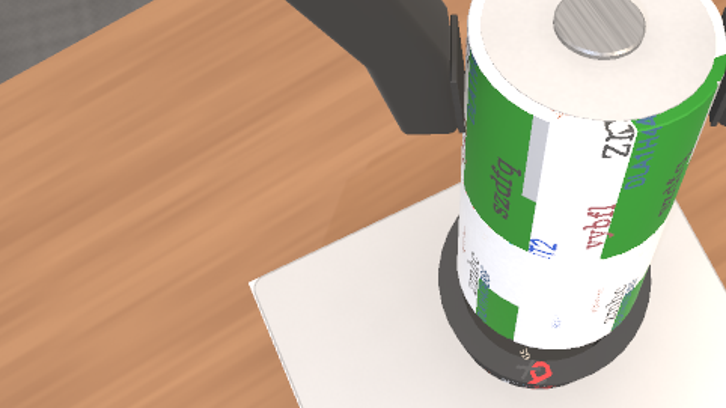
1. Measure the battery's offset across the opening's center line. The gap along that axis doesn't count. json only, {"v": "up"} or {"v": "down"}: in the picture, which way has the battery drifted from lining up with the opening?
{"v": "down"}

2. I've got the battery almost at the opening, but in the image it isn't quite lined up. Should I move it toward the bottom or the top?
top

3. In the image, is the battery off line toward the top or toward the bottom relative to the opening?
Toward the bottom

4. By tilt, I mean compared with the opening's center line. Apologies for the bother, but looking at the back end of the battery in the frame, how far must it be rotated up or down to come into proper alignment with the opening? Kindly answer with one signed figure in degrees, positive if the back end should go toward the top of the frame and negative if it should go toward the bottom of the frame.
-20°

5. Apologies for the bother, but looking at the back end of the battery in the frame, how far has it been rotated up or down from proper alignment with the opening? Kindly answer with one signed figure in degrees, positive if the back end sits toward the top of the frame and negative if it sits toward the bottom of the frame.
+20°

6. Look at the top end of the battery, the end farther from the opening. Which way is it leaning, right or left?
Right

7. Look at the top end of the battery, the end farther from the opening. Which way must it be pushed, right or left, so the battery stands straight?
Left
